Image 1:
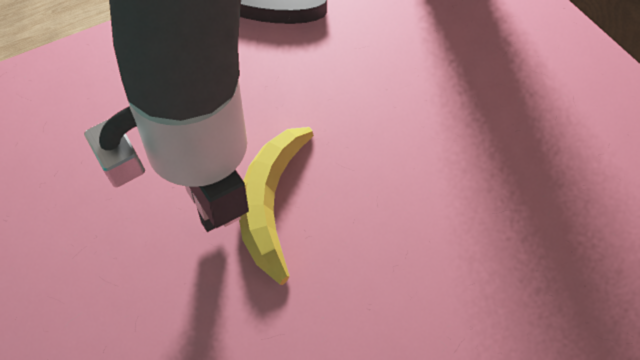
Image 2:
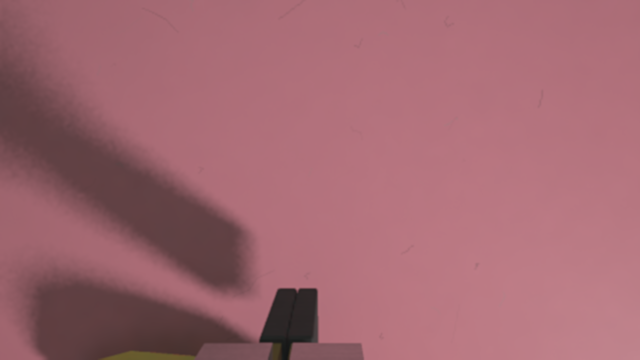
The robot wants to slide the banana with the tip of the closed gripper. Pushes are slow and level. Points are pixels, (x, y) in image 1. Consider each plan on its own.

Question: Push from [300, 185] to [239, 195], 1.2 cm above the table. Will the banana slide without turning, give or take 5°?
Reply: No

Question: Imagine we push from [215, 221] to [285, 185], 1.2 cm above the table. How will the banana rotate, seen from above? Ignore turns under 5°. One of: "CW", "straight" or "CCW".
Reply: CCW

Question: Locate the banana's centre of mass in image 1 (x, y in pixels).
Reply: [267, 193]
